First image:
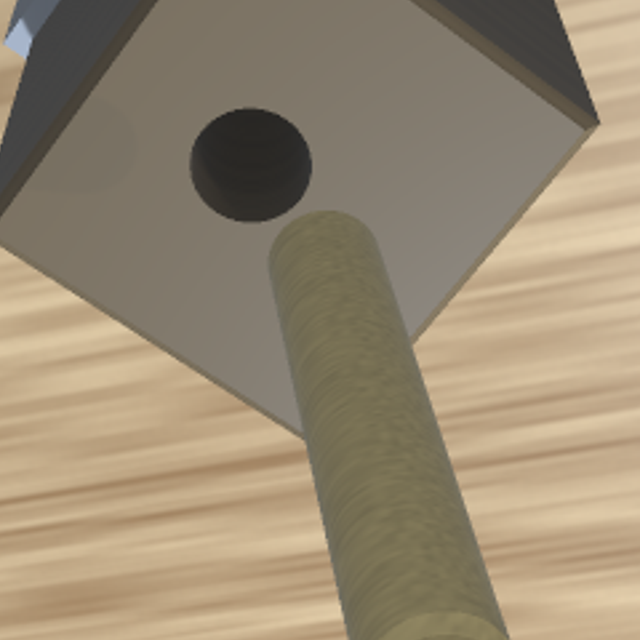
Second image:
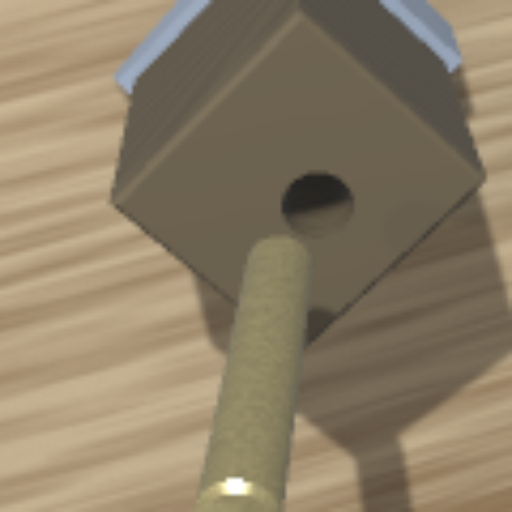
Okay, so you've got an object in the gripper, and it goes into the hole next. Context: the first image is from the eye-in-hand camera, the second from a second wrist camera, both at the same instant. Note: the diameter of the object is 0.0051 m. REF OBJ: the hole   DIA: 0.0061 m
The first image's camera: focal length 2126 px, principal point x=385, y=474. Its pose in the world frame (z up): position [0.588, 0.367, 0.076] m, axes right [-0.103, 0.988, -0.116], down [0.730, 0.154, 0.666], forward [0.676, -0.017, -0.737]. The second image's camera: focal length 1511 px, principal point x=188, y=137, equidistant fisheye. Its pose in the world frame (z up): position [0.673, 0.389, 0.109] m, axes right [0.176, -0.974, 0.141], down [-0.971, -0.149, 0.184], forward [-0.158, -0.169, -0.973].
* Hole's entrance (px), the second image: x=318, y=205
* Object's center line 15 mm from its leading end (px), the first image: x=365, y=413
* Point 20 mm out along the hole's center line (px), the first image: x=246, y=344
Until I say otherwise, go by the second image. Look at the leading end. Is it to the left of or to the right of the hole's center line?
Left
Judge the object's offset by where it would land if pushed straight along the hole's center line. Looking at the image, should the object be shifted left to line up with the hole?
No
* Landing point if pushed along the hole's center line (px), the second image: x=278, y=202
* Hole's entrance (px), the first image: x=250, y=166
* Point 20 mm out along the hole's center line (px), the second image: x=329, y=321
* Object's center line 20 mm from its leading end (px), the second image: x=257, y=398
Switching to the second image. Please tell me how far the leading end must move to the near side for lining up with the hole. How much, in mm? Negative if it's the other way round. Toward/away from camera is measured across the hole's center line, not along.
-0.6
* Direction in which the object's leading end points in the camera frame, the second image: [0.13, -0.37, 0.92]
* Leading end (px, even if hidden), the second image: x=280, y=263
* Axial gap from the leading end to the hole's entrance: 11.3 mm
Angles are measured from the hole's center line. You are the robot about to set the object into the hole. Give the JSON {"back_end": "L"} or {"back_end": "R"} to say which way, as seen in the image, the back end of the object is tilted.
{"back_end": "L"}
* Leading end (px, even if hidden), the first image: x=323, y=258
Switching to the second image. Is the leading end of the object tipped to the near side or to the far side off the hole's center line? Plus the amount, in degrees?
1° to the far side
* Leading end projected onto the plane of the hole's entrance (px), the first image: x=318, y=165
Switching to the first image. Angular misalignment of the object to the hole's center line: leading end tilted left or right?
Left
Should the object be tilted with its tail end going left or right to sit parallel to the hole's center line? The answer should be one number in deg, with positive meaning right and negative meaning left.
-5
